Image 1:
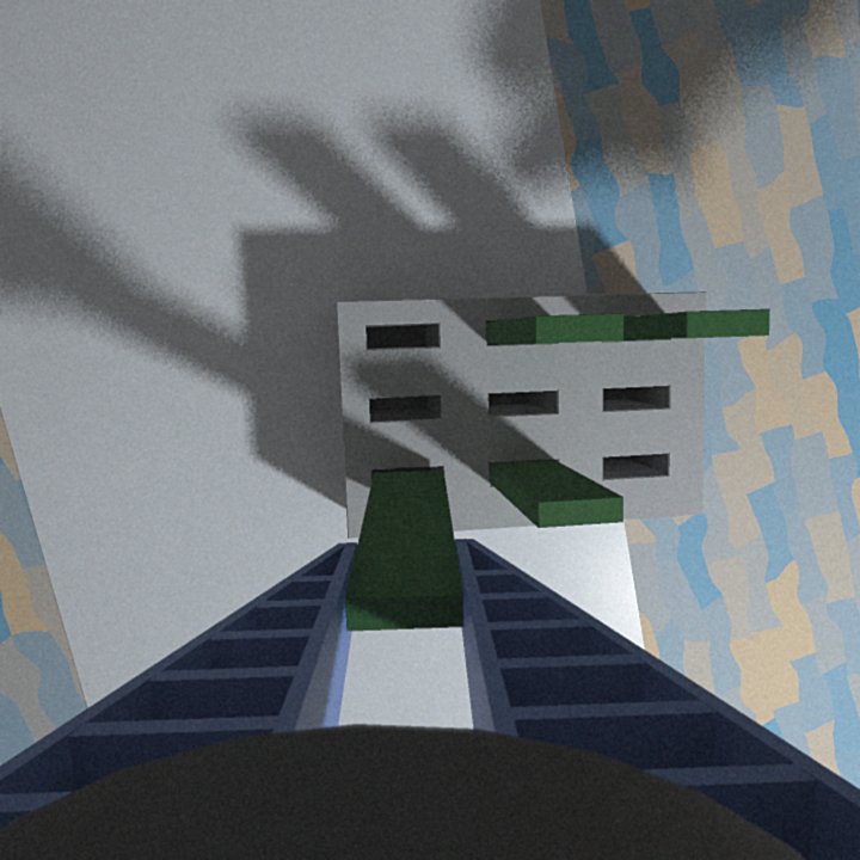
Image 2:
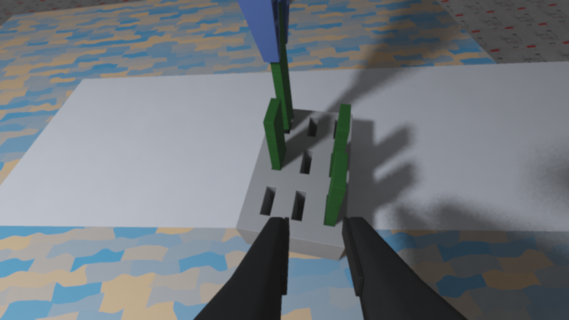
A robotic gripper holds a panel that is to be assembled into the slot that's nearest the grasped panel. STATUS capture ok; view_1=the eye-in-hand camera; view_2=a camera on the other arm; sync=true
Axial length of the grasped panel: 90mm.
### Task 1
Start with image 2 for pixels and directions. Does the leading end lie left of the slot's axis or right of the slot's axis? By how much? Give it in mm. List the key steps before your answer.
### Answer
Leading end at [287, 121], slot at [287, 123]
Gap along the axis ≈ 3.4 mm
Pushed straight in, it lands at [287, 123]
Its miss has a component of 0.0 px left
Scale that way ≈ 1.1 px/mm
Offset = 0.0 / 1.1 = 0.0 mm
So: 0.0 mm

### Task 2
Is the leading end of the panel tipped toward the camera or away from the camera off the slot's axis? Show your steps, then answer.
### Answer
If it were straight, the panel would be seen about 43° from end-on
It's seen about 51° from end-on
Its rear end leans 51 - 43 = 8° away from the camera, so its leading end points toward the camera
So: Toward

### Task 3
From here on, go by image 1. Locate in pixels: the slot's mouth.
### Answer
[408, 479]

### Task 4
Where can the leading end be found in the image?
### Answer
[409, 481]

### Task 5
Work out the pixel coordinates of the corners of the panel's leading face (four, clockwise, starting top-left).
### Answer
[373, 472], [444, 470], [444, 490], [374, 493]

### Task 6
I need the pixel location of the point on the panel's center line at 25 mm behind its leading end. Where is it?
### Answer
[408, 506]

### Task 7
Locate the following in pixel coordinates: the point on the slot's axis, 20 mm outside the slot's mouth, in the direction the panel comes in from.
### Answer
[414, 492]

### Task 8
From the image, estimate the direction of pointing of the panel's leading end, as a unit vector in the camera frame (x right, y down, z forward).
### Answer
[-0.02, -0.20, 0.98]

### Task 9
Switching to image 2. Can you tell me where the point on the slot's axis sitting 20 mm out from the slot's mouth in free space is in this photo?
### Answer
[286, 107]

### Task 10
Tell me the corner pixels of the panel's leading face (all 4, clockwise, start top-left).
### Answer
[286, 113], [293, 113], [288, 129], [281, 129]

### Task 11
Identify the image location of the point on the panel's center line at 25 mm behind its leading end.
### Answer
[284, 97]

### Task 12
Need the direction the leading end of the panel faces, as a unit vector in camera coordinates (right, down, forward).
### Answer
[0.12, 0.65, 0.75]

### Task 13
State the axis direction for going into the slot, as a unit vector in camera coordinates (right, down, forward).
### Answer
[0.07, 0.56, 0.83]

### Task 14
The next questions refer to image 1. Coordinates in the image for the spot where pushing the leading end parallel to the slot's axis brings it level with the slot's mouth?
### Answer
[408, 479]

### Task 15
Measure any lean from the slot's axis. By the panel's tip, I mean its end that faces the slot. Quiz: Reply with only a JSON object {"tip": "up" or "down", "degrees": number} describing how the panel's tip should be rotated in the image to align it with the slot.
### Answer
{"tip": "down", "degrees": 5}

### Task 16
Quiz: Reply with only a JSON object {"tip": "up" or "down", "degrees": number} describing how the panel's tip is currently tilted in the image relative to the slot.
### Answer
{"tip": "up", "degrees": 5}
